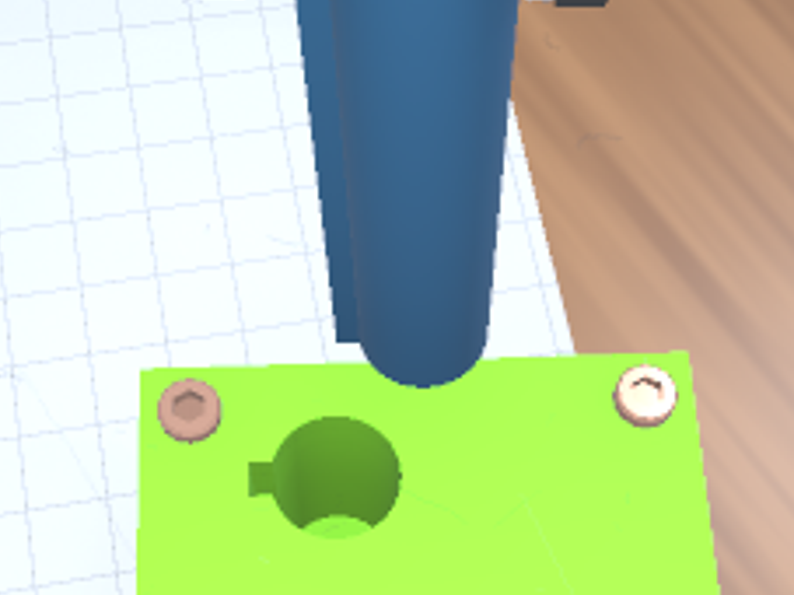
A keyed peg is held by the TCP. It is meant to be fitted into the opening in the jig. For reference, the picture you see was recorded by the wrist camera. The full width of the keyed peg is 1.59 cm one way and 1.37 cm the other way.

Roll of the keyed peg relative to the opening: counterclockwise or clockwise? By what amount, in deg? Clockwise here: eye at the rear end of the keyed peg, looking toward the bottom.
4° clockwise

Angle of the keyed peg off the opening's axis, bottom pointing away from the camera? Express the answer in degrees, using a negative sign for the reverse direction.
-1

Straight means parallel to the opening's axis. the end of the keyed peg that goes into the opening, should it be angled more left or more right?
left

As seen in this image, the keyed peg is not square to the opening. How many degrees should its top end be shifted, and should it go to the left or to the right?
3 degrees, to the right

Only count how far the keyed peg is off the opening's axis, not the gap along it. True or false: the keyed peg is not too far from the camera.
False

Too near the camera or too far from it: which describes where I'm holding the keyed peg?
Too far from it.
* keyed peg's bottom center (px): (423, 330)
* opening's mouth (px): (335, 476)
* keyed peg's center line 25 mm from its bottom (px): (423, 201)
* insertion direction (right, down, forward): [-0.03, 0.35, 0.94]
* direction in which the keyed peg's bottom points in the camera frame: [0.02, 0.36, 0.93]
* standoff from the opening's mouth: 6.3 mm
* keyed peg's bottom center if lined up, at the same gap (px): (335, 454)
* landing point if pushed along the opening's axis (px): (420, 356)
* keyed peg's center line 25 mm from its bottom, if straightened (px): (435, 204)
